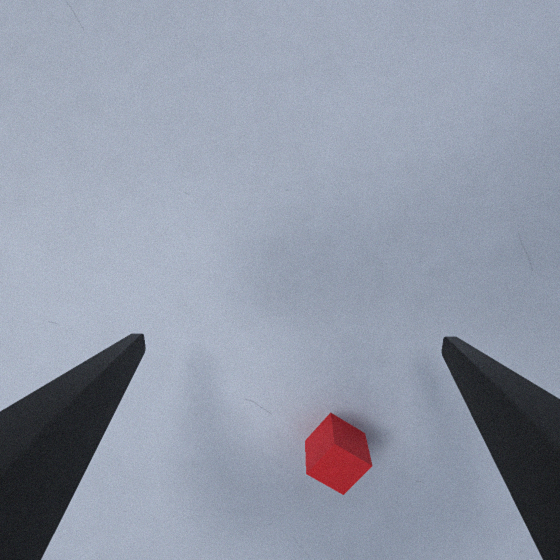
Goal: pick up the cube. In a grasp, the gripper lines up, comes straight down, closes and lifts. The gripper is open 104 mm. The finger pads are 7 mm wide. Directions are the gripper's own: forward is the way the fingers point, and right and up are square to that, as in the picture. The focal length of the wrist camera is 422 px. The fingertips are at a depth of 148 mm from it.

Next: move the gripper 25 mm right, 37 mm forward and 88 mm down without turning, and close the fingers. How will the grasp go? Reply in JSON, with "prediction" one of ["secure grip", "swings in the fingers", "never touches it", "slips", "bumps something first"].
{"prediction": "secure grip"}
